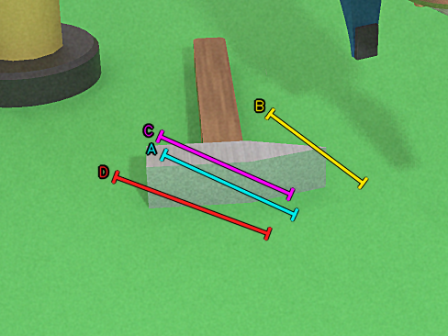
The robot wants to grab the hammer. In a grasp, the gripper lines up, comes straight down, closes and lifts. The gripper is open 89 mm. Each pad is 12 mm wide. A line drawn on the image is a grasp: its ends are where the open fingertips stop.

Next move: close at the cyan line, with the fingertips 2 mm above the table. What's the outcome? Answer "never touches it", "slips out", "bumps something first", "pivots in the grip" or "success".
success
